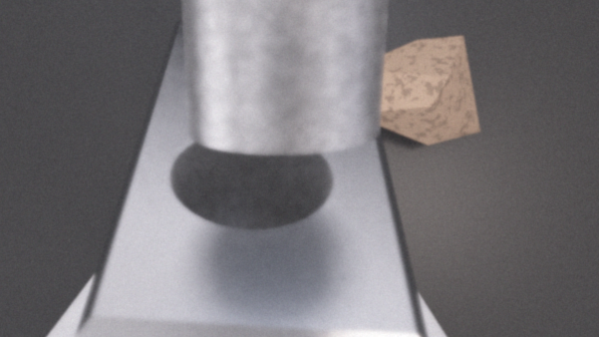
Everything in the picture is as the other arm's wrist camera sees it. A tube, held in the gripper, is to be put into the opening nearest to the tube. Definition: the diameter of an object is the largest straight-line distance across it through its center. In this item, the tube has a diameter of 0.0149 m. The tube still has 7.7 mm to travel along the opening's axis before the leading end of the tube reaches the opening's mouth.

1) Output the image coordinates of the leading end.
[282, 129]
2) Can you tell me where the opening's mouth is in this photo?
[251, 174]
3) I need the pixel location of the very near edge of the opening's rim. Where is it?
[246, 229]
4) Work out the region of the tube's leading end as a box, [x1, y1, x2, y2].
[189, 111, 379, 154]
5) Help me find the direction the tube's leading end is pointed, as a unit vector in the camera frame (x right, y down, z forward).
[0.04, 0.94, 0.35]
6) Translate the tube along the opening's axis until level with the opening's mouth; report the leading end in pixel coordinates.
[276, 203]
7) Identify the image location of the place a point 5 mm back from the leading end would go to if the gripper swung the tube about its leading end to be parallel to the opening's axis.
[286, 72]
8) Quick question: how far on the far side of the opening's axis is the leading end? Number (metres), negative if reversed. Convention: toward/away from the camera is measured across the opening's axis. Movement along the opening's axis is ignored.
-0.004
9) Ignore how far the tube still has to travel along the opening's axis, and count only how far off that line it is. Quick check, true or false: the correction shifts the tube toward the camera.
False
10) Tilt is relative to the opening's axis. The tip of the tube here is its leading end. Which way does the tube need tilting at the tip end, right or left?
Left
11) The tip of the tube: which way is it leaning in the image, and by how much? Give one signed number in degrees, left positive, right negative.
-3°
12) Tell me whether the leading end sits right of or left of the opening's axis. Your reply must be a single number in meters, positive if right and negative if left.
0.002
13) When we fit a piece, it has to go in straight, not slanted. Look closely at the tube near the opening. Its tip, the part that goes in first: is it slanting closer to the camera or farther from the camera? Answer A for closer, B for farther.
A
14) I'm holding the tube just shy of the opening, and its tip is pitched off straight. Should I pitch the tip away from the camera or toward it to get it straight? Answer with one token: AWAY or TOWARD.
AWAY
